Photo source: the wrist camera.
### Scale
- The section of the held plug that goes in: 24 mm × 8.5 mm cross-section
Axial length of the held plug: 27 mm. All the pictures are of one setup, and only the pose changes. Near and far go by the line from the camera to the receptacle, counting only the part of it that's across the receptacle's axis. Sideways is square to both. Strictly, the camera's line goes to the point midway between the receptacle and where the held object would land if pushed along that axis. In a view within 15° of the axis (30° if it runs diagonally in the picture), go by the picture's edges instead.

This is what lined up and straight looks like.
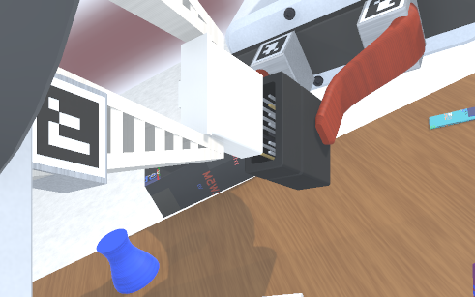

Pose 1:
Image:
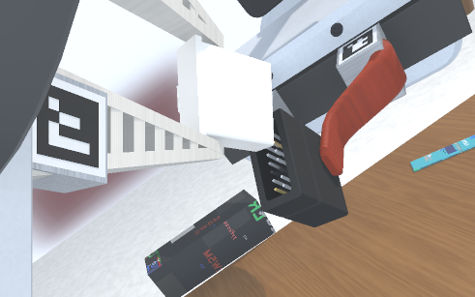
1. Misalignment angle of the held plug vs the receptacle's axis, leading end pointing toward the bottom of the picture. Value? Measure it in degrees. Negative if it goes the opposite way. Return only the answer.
-13
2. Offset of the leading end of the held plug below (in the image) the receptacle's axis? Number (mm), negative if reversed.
-11.7
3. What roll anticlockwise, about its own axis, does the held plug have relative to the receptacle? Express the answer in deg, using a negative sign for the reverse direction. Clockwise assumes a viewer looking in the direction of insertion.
-16
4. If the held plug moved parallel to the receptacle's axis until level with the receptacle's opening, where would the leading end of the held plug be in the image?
(275, 116)

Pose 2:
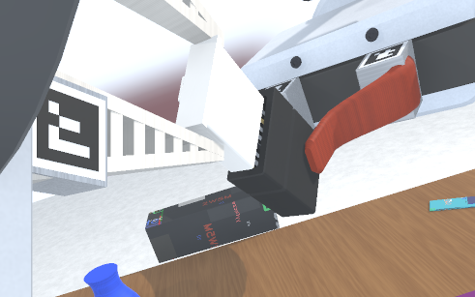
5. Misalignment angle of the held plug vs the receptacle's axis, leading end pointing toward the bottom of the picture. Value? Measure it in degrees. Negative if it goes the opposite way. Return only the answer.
+4
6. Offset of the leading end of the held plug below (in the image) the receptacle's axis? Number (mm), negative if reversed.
+0.9
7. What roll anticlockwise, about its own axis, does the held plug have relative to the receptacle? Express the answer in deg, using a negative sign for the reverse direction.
0
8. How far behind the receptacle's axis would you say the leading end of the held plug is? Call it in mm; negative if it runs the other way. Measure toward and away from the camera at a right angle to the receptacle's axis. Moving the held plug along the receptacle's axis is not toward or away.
-2.9
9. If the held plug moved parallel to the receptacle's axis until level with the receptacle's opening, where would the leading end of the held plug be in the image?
(253, 140)

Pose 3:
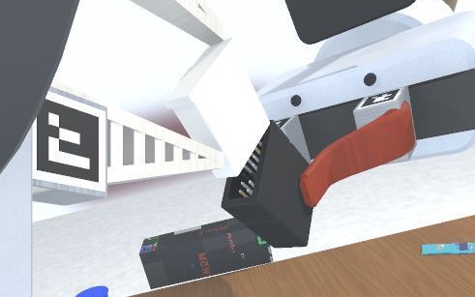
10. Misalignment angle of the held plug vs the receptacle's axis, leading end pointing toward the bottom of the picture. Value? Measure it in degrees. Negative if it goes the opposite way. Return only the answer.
+14
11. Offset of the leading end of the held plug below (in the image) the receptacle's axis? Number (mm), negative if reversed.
-2.2
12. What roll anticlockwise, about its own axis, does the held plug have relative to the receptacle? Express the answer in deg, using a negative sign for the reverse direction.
-5
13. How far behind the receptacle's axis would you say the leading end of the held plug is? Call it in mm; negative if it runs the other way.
-3.3
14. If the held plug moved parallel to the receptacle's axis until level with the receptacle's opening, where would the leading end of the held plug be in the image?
(256, 163)

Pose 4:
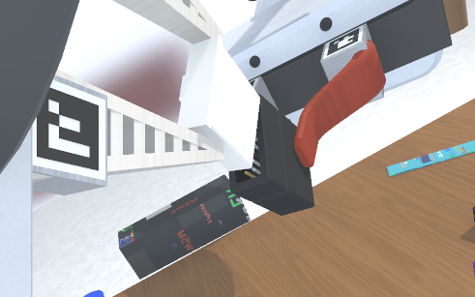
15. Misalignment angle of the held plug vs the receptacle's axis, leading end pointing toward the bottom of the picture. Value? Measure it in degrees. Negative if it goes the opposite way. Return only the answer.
+9
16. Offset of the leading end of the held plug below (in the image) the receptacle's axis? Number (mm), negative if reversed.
-2.1
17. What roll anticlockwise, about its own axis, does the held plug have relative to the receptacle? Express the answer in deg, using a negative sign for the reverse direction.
-10
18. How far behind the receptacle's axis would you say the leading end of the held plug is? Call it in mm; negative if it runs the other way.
-0.9
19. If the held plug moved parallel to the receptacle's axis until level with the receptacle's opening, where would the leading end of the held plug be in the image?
(250, 138)

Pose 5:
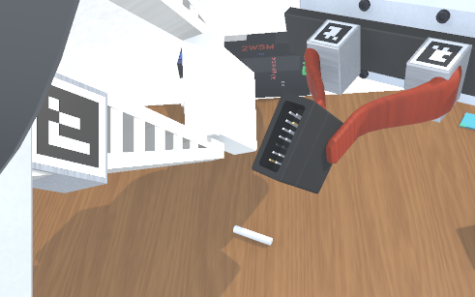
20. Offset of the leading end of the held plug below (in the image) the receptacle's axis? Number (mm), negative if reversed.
-0.9
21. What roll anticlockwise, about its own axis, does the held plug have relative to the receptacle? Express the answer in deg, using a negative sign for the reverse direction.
+28
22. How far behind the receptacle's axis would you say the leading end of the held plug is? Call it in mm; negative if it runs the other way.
-1.6
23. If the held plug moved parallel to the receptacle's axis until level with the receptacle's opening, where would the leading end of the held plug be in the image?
(285, 136)
